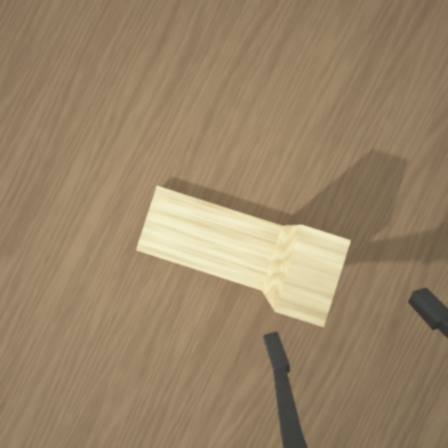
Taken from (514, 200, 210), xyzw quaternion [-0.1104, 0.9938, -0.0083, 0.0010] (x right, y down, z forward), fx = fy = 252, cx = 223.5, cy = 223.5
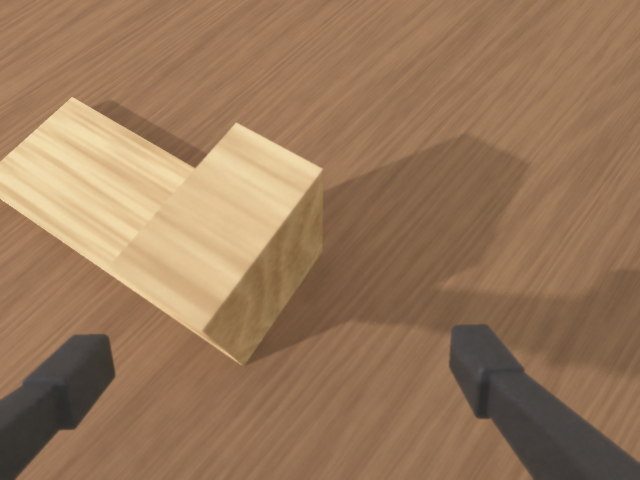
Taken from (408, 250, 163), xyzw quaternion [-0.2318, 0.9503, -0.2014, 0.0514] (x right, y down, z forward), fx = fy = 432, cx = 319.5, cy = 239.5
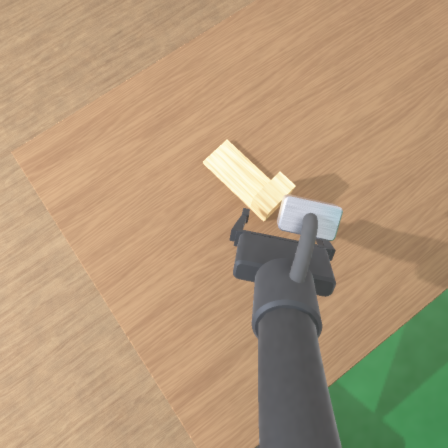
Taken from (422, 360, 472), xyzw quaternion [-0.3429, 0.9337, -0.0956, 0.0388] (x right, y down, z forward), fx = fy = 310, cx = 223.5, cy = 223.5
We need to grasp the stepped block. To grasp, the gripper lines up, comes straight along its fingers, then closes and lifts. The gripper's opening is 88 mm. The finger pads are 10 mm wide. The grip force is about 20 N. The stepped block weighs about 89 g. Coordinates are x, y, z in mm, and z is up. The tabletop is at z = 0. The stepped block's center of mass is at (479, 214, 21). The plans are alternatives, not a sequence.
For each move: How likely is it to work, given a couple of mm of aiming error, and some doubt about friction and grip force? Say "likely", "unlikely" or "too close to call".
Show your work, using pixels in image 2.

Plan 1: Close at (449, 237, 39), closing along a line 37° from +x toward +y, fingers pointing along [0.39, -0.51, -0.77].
Open fingertips: (59, 341) and (363, 290)
Their height above the table: 39 mm
Way in: clear.
The fingers overlap it by 20 mm from their tips.
They meet a corner or a slope.
That's too steep for friction to hold.
Answer: unlikely

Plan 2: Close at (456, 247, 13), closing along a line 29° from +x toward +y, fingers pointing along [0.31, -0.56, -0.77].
Open fingertips: (70, 353) and (329, 346)
Their height above the table: 13 mm
Way in: clear.
The fingers overlap it by 11 mm from their tips.
They meet a corner or a slope.
That's too steep for friction to hold.
Answer: unlikely
